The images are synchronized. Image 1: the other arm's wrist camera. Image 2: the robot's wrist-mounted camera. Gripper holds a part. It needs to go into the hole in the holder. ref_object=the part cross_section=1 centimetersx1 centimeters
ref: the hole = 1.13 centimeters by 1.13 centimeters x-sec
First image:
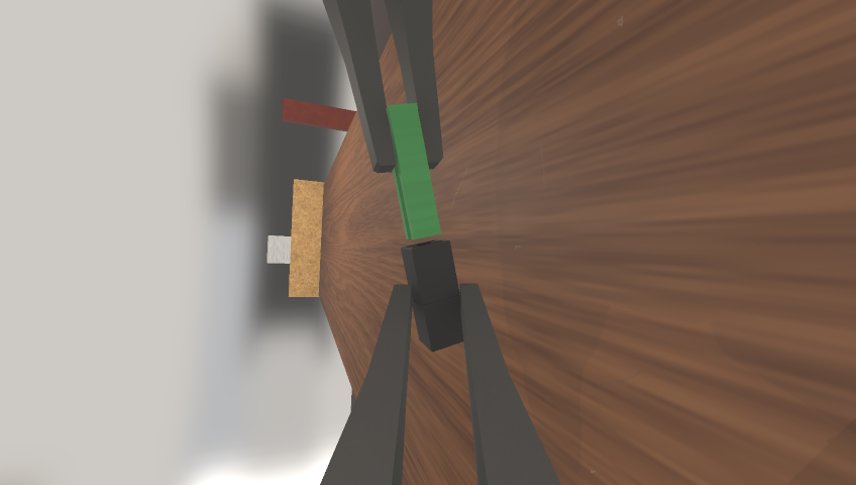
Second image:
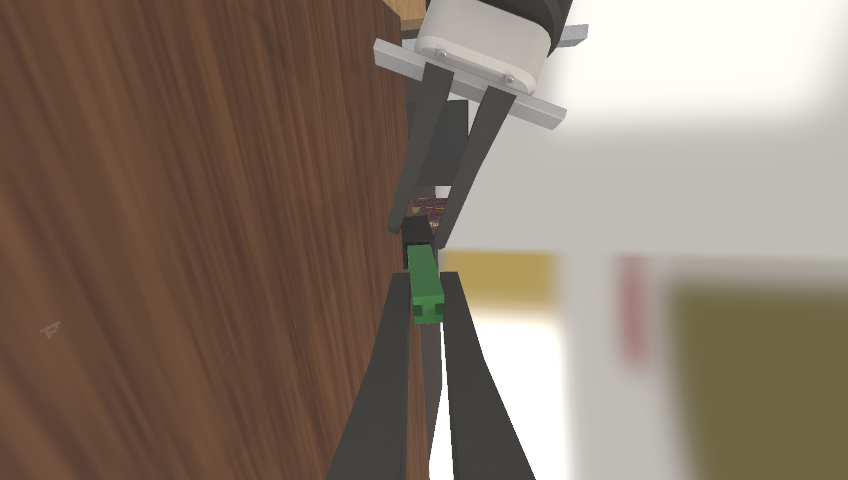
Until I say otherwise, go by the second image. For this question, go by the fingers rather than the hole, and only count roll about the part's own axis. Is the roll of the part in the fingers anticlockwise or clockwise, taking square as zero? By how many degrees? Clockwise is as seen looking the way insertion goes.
0 degrees
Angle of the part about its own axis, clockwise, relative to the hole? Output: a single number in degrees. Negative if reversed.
0
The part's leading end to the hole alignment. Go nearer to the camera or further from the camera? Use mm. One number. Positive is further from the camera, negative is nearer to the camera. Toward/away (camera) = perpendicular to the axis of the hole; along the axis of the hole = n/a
0.4
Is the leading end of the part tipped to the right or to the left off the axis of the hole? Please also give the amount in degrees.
0 degrees
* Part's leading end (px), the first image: (423, 236)
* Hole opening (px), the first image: (424, 243)
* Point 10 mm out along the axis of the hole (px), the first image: (418, 216)
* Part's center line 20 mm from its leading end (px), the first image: (412, 180)
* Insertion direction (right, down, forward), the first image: [0.19, 0.97, 0.12]
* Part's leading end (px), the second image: (419, 255)
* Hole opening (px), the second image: (418, 254)
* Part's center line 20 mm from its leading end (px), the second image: (422, 275)
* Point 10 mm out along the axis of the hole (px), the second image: (420, 263)
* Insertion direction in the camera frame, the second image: [-0.09, -0.37, 0.93]
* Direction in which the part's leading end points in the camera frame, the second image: [-0.09, -0.37, 0.92]
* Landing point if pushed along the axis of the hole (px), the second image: (418, 253)
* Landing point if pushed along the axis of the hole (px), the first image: (424, 243)
